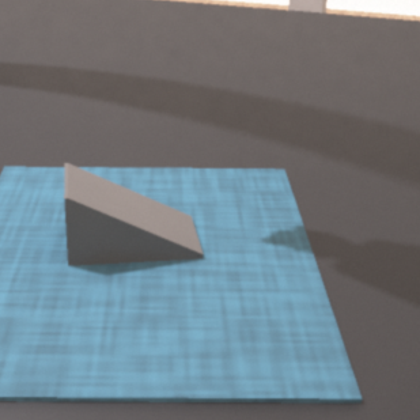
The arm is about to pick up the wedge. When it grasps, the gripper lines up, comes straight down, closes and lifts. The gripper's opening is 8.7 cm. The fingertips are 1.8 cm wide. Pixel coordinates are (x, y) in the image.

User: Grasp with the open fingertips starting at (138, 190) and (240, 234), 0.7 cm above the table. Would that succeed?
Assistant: No.
